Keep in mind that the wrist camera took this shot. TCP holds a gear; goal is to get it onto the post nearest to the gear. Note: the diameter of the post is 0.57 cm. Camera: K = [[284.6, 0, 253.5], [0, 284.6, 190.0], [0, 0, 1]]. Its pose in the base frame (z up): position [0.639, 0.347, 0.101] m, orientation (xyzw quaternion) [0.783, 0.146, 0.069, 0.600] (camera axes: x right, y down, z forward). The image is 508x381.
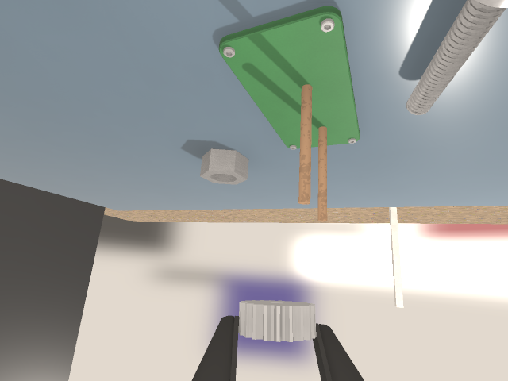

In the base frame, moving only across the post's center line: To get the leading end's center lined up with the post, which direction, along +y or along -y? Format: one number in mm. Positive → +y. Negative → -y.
2.1
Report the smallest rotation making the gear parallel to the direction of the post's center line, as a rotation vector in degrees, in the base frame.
[3, -1, 0]
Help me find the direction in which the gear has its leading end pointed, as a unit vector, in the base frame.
[-0.03, -0.04, -1.00]
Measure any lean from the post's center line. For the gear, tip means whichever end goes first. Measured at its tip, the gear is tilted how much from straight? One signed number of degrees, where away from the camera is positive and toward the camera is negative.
+2°
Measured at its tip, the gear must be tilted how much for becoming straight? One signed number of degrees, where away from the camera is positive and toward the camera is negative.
-2°
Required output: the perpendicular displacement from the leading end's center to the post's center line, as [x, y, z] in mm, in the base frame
[11.2, 2.1, 0.0]
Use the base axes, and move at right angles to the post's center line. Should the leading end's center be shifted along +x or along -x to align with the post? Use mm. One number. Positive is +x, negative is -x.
11.2
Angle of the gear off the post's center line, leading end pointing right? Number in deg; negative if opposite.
-2
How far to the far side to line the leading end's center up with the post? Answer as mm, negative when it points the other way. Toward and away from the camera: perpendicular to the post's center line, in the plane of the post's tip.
2.9
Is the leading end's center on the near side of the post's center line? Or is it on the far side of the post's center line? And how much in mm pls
Near side, 2.9 mm
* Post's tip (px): [304, 203]
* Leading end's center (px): [276, 302]
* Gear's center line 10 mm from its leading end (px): [276, 328]
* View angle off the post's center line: 76°
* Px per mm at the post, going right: 2.1
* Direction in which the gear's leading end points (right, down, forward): [0.03, -0.95, 0.30]
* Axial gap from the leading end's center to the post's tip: 45.7 mm
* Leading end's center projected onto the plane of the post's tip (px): [281, 200]
